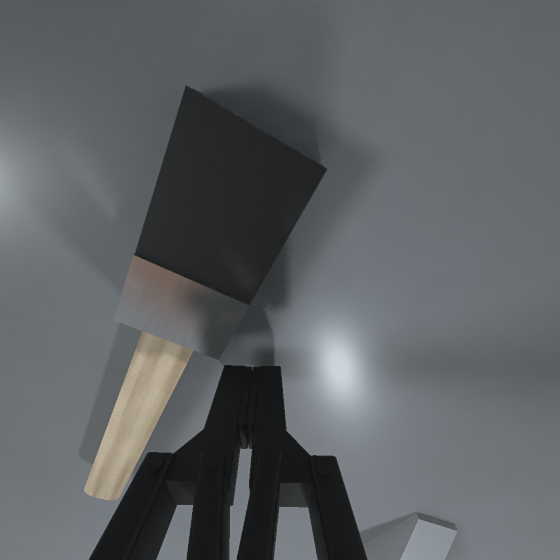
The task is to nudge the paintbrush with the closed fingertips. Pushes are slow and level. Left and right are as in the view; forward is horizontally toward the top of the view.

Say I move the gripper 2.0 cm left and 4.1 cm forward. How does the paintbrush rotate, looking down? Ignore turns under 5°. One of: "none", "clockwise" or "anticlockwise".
anticlockwise
